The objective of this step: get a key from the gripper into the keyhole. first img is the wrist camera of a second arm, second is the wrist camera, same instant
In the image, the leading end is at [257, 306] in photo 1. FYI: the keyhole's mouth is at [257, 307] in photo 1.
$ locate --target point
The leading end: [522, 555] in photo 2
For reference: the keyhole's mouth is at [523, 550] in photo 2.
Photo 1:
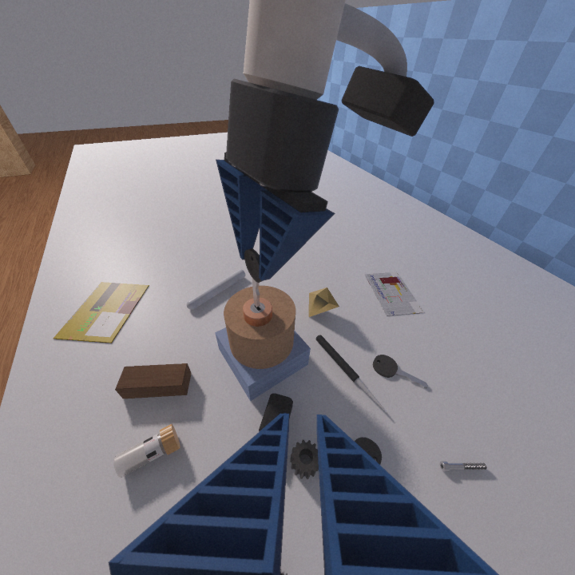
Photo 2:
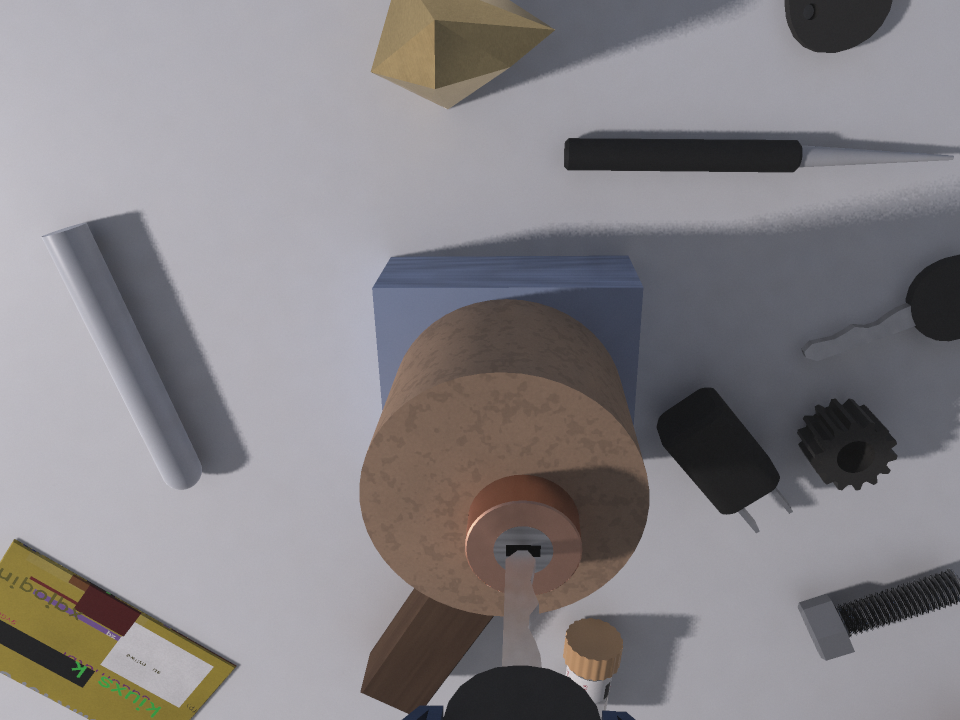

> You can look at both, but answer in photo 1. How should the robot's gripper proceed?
It's lined up and straight, so guide it straight in.
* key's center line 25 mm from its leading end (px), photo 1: [256, 285]
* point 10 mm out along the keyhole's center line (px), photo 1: [257, 299]
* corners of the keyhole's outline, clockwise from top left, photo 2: [505, 544], [540, 545], [540, 557], [506, 556]
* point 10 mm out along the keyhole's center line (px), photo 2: [523, 581]
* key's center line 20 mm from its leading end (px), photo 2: [522, 621]
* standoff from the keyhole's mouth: 1.6 mm
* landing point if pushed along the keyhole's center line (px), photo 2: [522, 550]
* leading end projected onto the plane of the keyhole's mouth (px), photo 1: [257, 307]

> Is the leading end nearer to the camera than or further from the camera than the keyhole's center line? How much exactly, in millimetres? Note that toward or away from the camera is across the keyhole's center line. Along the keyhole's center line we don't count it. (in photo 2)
0.0 mm

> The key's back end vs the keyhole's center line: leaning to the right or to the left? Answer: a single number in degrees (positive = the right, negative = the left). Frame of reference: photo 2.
0
